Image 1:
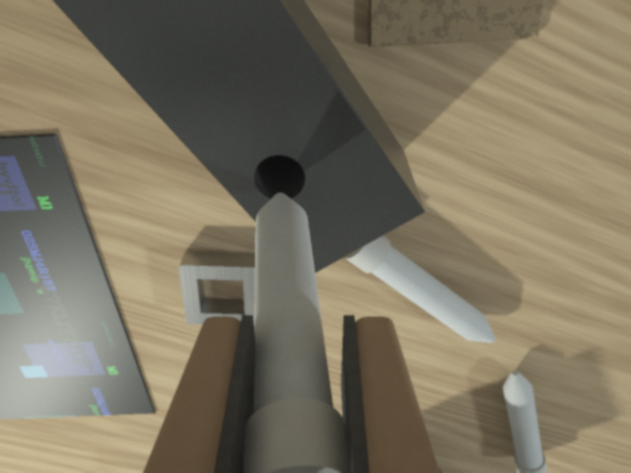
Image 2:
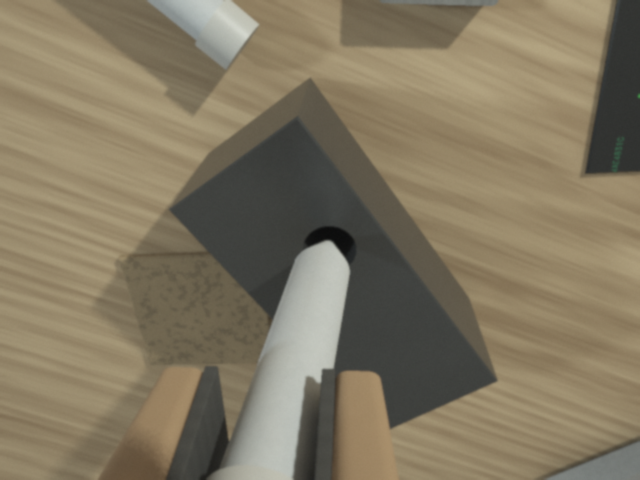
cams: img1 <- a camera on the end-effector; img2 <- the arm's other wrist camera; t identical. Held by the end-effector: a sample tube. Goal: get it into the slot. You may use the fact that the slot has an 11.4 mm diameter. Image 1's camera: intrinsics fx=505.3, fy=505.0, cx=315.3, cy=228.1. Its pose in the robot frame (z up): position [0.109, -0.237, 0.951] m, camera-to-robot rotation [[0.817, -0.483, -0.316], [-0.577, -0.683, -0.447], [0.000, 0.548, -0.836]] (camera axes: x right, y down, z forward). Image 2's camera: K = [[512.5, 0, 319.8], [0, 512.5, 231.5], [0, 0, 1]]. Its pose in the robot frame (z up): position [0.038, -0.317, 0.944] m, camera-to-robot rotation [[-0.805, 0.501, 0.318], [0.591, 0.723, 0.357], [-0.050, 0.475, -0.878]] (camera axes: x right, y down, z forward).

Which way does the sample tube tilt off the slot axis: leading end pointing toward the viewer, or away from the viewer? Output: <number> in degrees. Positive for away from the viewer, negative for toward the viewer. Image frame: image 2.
1
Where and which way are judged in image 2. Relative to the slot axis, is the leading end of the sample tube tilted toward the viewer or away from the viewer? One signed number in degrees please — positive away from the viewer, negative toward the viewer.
1
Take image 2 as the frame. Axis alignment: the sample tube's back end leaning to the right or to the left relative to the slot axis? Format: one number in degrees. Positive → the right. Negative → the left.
-5
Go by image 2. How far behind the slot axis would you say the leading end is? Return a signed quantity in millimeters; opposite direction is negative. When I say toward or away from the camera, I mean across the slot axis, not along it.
-2.9
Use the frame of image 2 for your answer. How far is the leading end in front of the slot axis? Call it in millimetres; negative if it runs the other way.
2.9
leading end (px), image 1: (280, 198)
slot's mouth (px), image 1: (279, 178)
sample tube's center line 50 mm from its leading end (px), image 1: (292, 387)
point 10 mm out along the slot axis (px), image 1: (276, 201)
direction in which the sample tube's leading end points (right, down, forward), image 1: [-0.09, -0.56, 0.82]
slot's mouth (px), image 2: (329, 249)
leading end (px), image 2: (327, 246)
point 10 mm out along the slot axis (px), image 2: (327, 275)
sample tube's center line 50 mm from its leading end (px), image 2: (272, 454)
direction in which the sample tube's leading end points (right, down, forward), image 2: [0.14, -0.45, 0.88]
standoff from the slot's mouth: 3.7 mm
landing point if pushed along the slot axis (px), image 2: (328, 237)
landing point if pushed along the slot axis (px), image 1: (281, 189)
